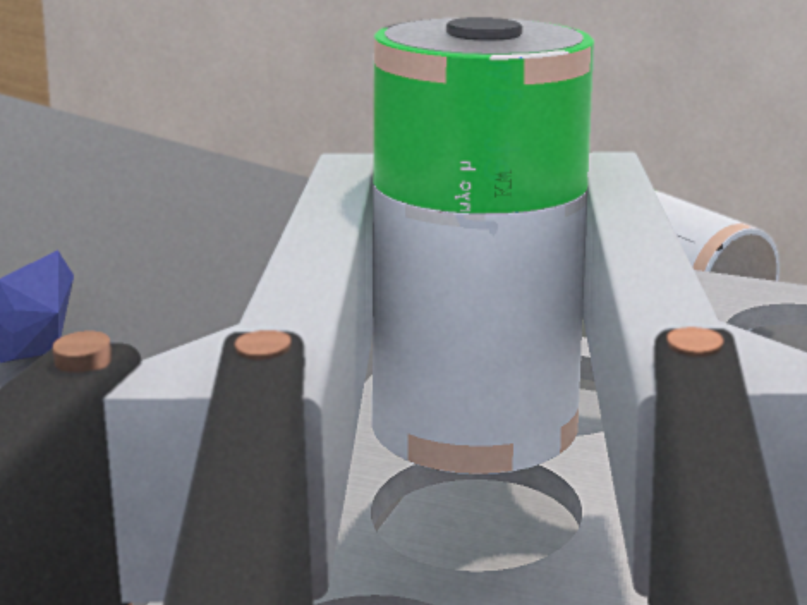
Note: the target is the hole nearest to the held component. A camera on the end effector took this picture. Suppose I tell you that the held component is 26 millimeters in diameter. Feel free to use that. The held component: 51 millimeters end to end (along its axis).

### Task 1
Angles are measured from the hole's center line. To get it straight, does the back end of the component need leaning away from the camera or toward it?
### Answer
Toward the camera
